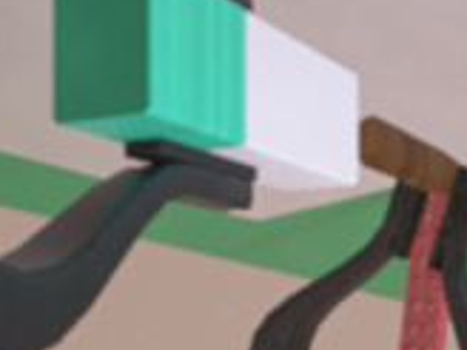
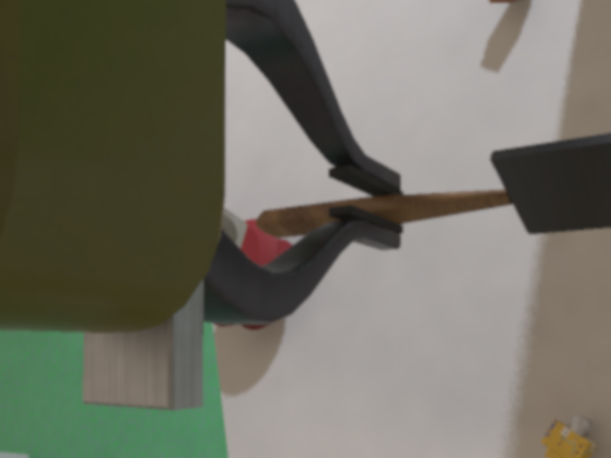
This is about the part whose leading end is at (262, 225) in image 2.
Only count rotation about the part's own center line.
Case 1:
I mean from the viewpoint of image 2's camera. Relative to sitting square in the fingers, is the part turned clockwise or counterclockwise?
Clockwise

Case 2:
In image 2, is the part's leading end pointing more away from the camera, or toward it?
Away

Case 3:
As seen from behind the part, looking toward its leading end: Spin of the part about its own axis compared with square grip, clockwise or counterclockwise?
Clockwise

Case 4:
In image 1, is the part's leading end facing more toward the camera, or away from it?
Toward

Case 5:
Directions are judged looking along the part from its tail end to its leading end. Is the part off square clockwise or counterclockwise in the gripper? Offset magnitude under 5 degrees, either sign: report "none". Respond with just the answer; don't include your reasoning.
Clockwise

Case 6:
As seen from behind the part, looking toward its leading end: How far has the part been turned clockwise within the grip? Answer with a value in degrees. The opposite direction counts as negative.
22
